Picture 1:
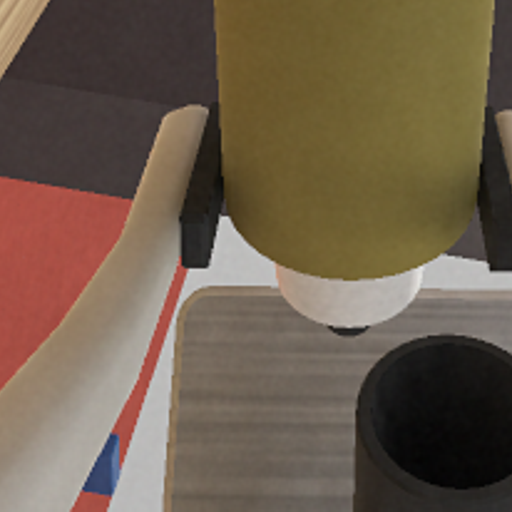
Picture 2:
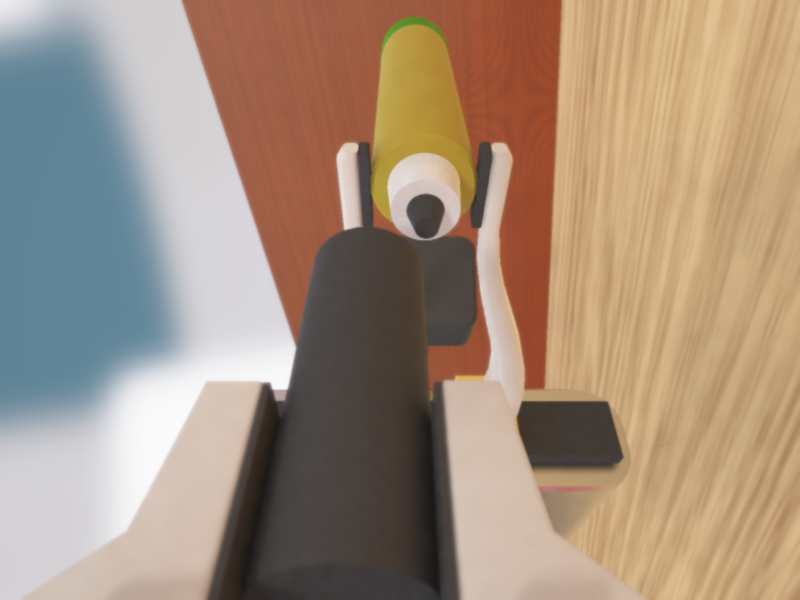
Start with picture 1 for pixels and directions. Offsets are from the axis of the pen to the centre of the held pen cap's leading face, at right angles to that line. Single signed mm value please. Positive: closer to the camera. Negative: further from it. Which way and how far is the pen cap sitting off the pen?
2
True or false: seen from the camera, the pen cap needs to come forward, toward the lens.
False
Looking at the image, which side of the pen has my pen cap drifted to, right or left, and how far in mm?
Right, 9 mm
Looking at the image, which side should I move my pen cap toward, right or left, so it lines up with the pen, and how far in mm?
Left, 9 mm
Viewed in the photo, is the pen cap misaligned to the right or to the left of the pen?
Right
